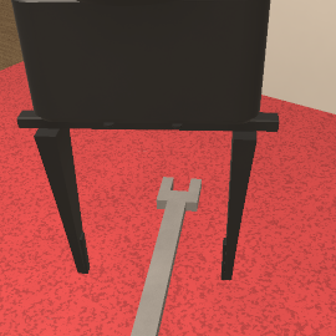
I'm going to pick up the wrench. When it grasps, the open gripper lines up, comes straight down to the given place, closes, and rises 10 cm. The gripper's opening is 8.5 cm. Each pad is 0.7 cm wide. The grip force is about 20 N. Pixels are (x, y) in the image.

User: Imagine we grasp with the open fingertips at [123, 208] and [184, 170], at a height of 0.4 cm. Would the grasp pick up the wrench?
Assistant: No
